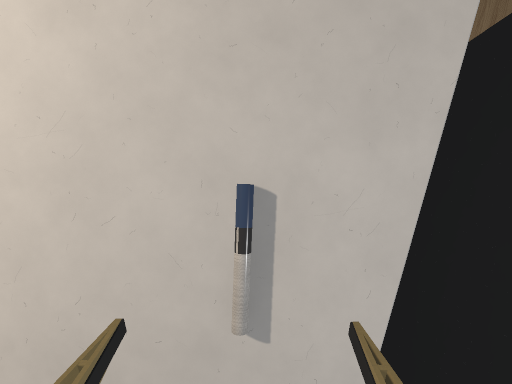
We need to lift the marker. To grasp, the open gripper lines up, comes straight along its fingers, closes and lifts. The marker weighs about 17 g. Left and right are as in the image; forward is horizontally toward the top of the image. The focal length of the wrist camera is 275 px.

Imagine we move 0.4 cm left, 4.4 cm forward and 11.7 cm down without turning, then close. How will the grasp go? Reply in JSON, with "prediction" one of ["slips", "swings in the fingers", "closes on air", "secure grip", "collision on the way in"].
{"prediction": "closes on air"}
